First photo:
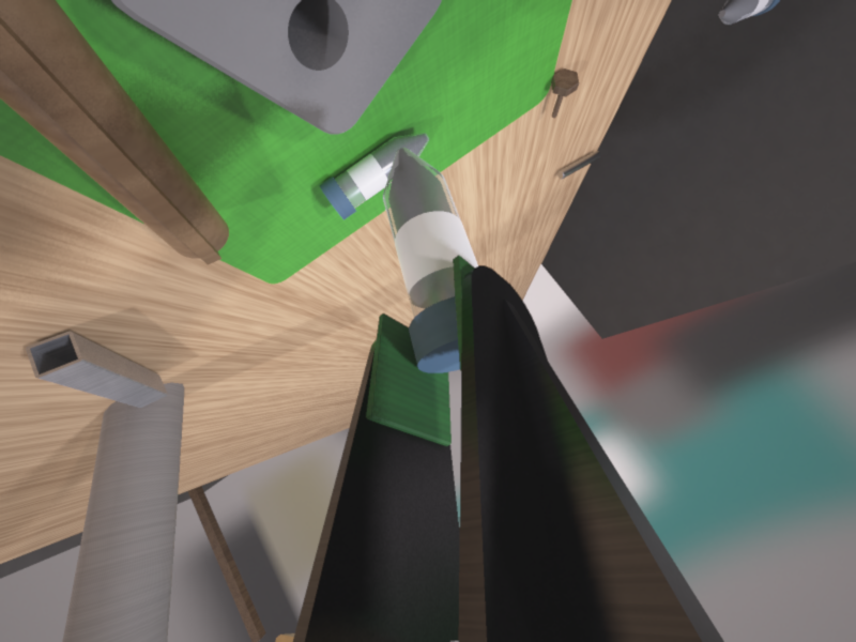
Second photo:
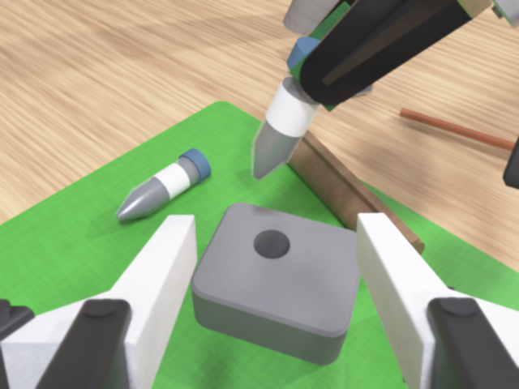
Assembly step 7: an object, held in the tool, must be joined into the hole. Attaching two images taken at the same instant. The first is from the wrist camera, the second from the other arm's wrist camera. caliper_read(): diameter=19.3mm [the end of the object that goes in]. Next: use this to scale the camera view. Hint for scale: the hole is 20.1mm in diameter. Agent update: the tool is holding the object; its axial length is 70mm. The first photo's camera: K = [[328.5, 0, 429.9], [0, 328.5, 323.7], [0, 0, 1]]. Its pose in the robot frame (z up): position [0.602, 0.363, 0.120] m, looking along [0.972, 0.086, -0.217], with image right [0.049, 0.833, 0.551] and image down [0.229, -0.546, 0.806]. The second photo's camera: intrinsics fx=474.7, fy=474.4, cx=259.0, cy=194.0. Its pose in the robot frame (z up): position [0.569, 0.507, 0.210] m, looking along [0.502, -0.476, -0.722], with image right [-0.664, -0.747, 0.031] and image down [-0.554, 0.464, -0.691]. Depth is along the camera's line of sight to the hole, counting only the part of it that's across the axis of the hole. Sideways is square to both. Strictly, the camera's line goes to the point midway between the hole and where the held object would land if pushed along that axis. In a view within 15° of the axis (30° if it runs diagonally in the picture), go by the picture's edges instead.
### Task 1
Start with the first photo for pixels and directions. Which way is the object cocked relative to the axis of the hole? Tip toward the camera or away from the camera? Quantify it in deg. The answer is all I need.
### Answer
Away, 17 degrees

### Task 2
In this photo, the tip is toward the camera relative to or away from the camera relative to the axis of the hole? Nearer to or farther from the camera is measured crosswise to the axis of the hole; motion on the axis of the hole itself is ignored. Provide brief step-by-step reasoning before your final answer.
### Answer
The first photo: tip at (402, 154), hole at (319, 35)
The second photo: tip at (256, 177), hole at (271, 244)
Let g be the gap along the axis, d the offset away from the first photo's camera, and s the offset to the right in the first photo
s ≈ -2.1 mm
In the first photo it looks 34.6 mm out along the axis: 0.59 g + 0.81 d + 0.01 s = 34.6
In the second photo it looks -10.0 mm across the axis (right is positive): -0.92 d - 0.4 s = -10.0
Solving: g = 42.5 mm, d = 11.8 mm
Answer: Away

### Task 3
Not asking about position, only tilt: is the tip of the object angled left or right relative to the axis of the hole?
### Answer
Right
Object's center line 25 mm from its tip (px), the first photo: (421, 212)
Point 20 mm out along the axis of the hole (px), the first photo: (351, 76)
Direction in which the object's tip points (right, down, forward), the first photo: [-0.25, -0.88, 0.41]
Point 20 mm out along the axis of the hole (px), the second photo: (273, 219)
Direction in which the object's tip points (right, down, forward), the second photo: [-0.38, 0.69, 0.62]
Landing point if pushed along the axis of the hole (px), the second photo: (254, 232)
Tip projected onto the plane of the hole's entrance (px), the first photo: (337, 69)

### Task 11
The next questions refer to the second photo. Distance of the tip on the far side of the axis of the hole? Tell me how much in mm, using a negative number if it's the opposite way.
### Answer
7.0

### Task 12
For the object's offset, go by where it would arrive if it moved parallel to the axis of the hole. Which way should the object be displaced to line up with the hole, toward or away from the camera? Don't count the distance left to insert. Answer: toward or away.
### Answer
toward

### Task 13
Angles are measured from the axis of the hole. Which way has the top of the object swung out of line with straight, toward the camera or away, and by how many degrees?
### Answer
Away from the camera, 5°

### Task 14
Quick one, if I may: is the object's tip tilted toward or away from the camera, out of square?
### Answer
Toward
